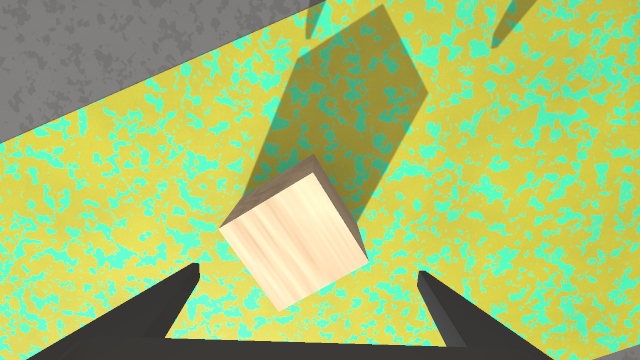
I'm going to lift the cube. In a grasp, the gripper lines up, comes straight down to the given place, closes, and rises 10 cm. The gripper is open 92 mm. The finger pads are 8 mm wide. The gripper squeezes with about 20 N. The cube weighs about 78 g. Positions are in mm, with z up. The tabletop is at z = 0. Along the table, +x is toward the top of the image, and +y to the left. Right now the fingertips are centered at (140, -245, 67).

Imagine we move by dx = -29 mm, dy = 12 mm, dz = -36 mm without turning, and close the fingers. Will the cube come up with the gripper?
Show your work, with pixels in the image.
Open fingertips: (205, 285) and (373, 291)
Their height above the table: 31 mm
Way in: clear.
The fingers overlap it by 20 mm from their tips.
They meet a corner or a slope.
That's too steep for friction to hold.
Answer: No.

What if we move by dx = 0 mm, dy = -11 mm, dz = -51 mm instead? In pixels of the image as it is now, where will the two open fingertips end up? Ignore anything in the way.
(249, 224) and (410, 230)

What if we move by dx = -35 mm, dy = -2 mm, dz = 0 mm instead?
(210, 342) and (416, 348)
